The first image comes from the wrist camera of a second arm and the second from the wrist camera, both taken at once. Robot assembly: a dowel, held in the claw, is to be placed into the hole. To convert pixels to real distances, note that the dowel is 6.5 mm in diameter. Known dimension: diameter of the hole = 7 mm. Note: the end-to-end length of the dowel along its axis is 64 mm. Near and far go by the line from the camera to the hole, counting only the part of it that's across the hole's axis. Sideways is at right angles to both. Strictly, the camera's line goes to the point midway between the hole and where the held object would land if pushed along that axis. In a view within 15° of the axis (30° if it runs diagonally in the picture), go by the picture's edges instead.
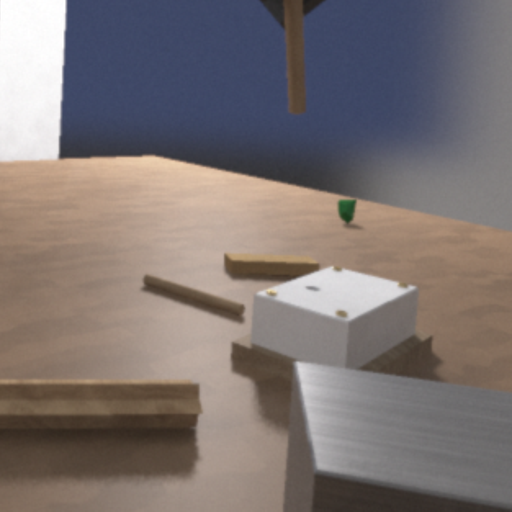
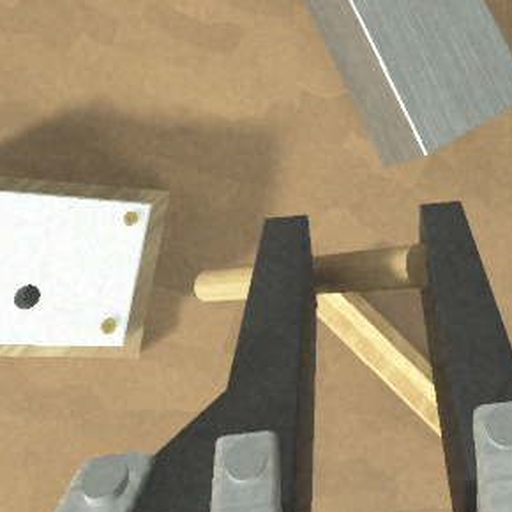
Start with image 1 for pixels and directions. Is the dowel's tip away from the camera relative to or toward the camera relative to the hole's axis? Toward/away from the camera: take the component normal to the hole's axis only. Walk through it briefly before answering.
Tip at [297, 110], hole at [313, 288]
Gap along the axis ≈ 83.1 mm
Pushed straight in, it lands at [282, 313]
Its miss has a component of 29.5 px toward the camera
Scale that way ≈ 0.69 px/mm
Offset = 29.5 / 0.69 = 42.8 mm
Answer: Toward
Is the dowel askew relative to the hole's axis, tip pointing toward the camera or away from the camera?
Away
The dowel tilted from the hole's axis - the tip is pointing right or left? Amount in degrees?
Right, 5°
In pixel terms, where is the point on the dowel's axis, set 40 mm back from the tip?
[293, 14]
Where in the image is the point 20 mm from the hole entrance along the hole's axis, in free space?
[316, 245]
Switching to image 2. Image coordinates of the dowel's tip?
[208, 285]
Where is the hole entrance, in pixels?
[27, 297]
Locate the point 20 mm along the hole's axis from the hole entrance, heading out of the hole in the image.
[17, 301]
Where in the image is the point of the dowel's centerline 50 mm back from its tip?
[359, 270]
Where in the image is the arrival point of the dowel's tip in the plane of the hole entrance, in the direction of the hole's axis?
[182, 273]
